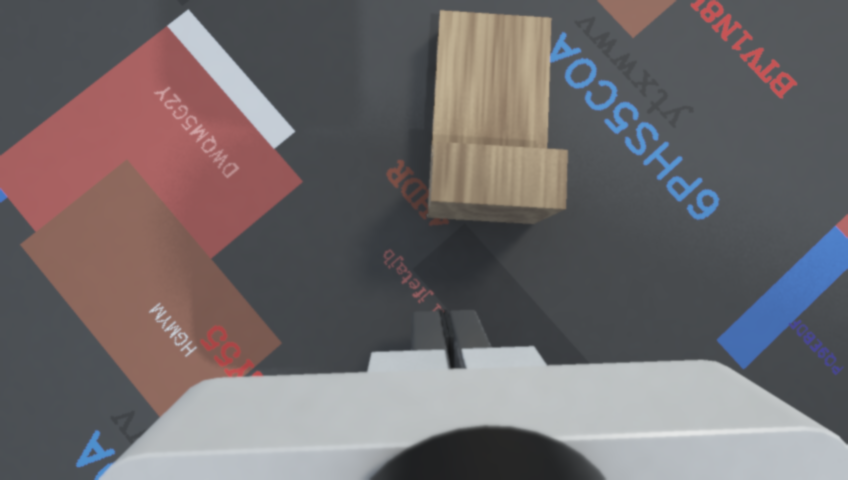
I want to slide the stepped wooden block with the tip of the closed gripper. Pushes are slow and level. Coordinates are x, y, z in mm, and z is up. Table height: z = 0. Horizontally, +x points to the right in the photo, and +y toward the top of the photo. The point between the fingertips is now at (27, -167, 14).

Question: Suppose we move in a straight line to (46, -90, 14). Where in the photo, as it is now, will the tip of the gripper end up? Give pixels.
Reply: (488, 139)

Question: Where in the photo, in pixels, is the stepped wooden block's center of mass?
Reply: (489, 135)

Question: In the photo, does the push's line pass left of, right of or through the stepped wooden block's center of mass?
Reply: Through it

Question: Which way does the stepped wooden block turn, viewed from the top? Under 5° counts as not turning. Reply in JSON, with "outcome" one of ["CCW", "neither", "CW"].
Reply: {"outcome": "neither"}

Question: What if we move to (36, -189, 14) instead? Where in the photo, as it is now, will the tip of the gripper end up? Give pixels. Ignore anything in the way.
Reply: (467, 399)
